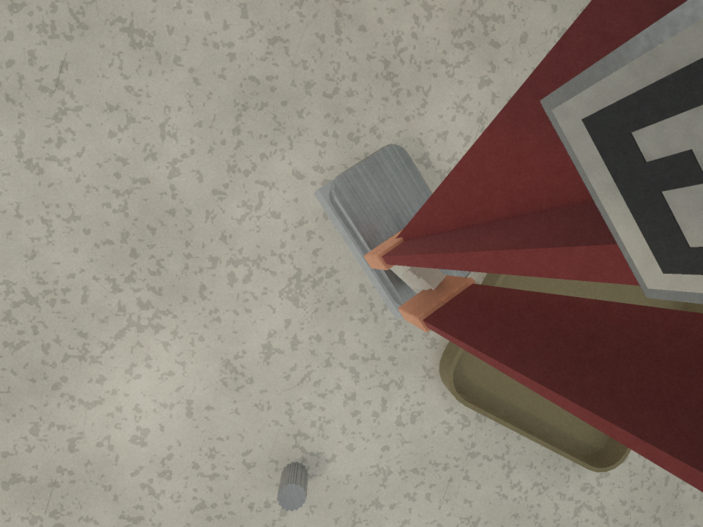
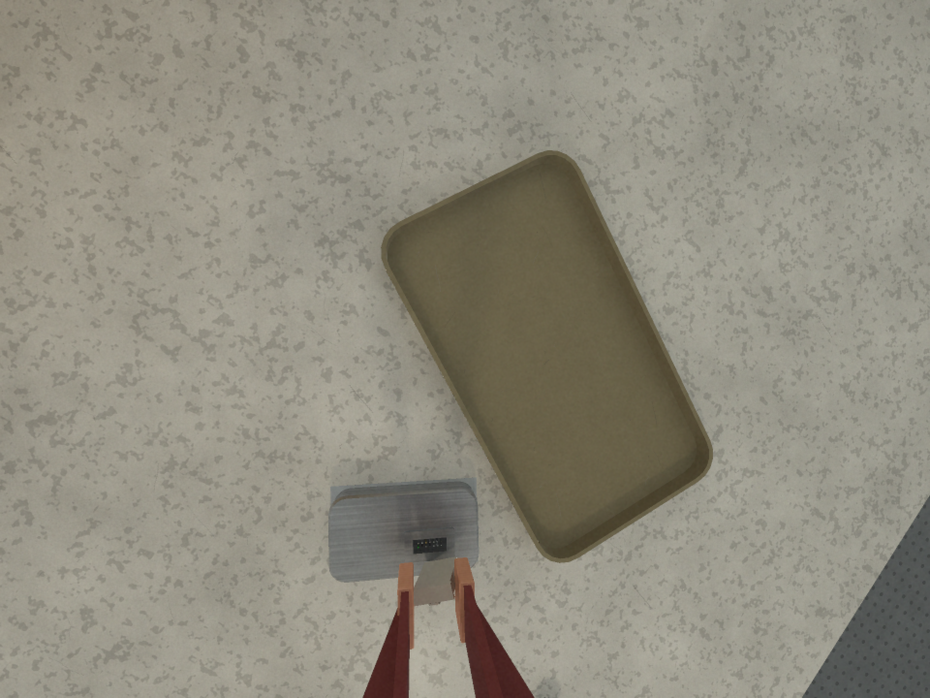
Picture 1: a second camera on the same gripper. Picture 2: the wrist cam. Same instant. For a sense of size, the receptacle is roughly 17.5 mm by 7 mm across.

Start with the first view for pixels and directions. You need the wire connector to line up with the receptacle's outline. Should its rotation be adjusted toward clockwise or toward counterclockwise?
It should be adjusted toward clockwise.
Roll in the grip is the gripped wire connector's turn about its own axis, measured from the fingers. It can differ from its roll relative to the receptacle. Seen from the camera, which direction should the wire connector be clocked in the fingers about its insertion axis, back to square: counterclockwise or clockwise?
clockwise
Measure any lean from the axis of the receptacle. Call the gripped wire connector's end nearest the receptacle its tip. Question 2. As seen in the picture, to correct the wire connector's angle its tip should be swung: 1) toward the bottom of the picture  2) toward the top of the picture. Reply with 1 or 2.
2
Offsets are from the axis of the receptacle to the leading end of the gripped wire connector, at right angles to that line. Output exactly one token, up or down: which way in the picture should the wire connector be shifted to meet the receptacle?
up
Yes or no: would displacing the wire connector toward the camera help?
No
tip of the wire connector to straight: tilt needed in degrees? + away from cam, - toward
-9°
